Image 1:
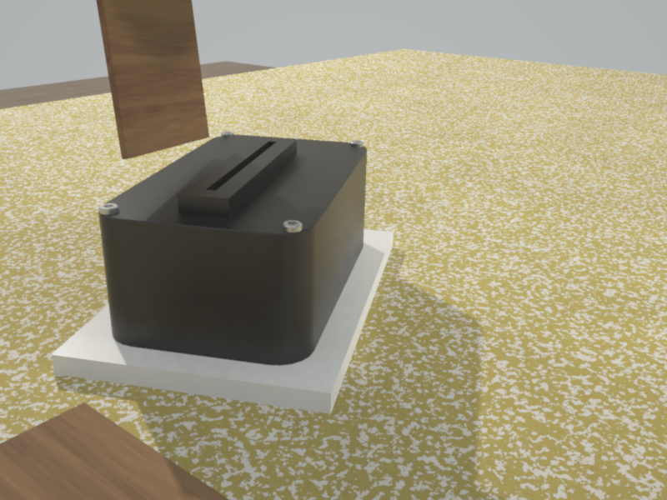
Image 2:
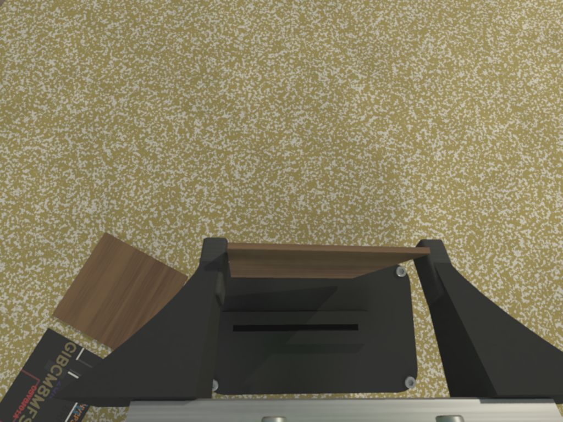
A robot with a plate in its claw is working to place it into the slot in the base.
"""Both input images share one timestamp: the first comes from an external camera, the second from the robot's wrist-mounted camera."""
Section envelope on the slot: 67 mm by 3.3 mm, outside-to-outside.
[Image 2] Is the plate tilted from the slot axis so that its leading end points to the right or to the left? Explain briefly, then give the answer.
Leading end at (293,275)
50 mm back along its center line: (316,259)
If it were straight, that would be at (301,278)
The difference has a component of 15.4 px to the right
At about 2.65 px/mm, that's 15.4 / 2.65 = 5.8 mm
Its rear end leans asin(5.8 / 50) = 7° that way, so its leading end points to the left
So: left
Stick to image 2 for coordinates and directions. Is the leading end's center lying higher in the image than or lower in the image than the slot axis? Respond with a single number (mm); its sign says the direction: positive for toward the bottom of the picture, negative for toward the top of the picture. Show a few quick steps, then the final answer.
Leading end at (293,275), slot at (295,327)
Gap along the axis ≈ 4.1 mm
Pushed straight in, it lands at (292,275)
Its miss has a component of 52.1 px toward the top of the picture
Scale that way ≈ 1.91 px/mm
Offset = 52.1 / 1.91 = 27.3 mm
So: -27.3
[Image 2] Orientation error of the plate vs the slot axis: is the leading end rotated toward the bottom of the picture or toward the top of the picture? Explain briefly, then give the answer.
Leading end at (293,275)
50 mm back along its center line: (316,259)
If it were straight, that would be at (301,278)
The difference has a component of 18.4 px toward the top of the picture
At about 2.7 px/mm, that's 18.4 / 2.7 = 6.8 mm
Its rear end leans asin(6.8 / 50) = 8° that way, so its leading end points toward the bottom of the picture
So: down
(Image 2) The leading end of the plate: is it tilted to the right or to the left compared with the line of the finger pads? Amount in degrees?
7° left
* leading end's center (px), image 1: (171,147)
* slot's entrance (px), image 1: (245,162)
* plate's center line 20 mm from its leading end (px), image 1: (162,89)
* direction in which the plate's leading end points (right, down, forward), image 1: [0.09, 0.97, 0.24]
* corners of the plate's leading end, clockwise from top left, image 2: (232,273), (350,274), (350,278), (232,277)
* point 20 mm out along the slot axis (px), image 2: (299,335)
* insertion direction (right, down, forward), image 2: [-0.03, 0.20, 0.98]
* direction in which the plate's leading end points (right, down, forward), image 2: [-0.14, 0.33, 0.93]
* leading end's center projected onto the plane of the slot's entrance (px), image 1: (171,158)
